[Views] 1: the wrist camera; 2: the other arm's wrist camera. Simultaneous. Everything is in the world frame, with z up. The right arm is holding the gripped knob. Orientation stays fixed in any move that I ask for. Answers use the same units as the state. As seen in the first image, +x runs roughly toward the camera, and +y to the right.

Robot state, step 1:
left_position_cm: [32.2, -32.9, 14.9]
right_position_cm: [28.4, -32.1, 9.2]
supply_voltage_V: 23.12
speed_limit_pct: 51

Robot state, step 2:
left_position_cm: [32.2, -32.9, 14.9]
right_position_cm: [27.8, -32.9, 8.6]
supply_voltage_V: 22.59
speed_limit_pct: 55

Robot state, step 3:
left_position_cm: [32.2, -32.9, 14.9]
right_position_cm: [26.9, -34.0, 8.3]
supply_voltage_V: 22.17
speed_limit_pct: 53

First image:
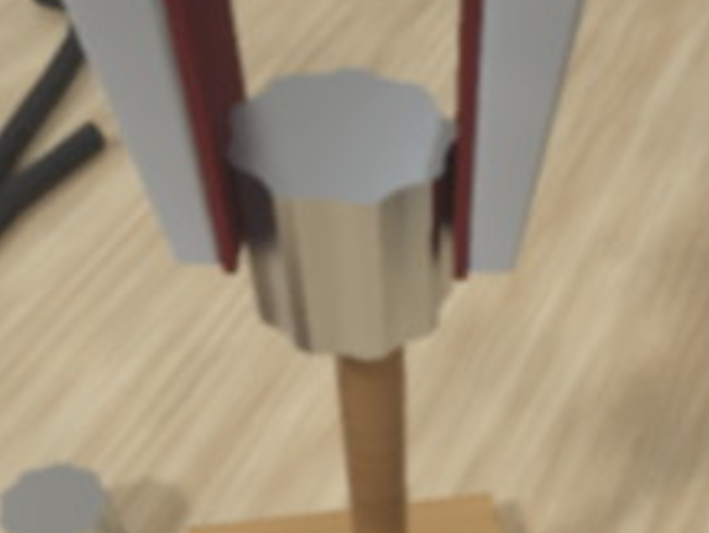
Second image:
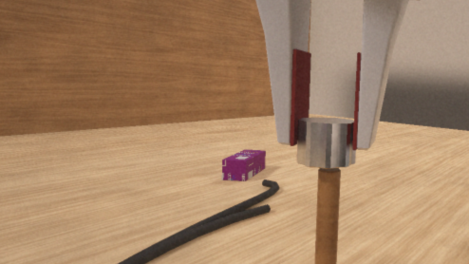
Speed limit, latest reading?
53%
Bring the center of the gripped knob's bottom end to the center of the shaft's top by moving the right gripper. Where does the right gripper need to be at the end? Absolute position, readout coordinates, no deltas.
[27.0, -33.9, 8.1]
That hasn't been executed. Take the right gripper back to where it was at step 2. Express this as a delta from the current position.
[0.9, 1.1, 0.3]
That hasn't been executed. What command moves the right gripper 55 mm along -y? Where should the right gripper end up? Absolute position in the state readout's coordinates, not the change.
[26.9, -39.5, 8.3]
